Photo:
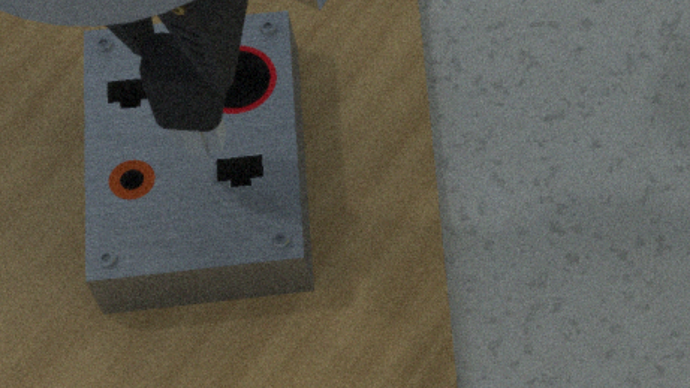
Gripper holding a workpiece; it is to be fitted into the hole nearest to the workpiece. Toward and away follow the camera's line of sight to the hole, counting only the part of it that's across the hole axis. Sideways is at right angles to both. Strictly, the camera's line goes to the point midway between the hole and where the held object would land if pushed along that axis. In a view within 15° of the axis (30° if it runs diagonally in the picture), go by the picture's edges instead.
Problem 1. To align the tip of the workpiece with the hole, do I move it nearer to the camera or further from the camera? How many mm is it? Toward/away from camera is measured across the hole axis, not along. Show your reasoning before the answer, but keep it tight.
Tip at [202, 139], hole at [240, 168]
Gap along the axis ≈ 11.6 mm
Pushed straight in, it lands at [210, 163]
Its miss has a component of 13.2 px further from the camera
Scale that way ≈ 3.24 px/mm
Offset = 13.2 / 3.24 = 4.1 mm
Answer: nearer, 4.1 mm

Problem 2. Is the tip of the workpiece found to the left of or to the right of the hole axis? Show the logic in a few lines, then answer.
Tip at [202, 139], hole at [240, 168]
Gap along the axis ≈ 11.6 mm
Pushed straight in, it lands at [210, 163]
Its miss has a component of 26.2 px to the left
Scale that way ≈ 3.89 px/mm
Offset = 26.2 / 3.89 = 6.7 mm
Answer: left

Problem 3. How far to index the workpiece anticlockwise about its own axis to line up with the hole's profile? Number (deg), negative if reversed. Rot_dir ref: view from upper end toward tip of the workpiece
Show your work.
Across its tip, its midline runs from [179, 138] to [224, 141]
Matched to the hole, that would run from [179, 141] to [224, 137]
So it's rolled about 11° clockwise
Answer: +11
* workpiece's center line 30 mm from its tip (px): [179, 72]
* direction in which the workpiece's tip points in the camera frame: [-0.03, 0.44, 0.90]
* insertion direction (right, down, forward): [-0.02, 0.44, 0.90]
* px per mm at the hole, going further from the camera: 3.2
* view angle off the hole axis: 33 degrees
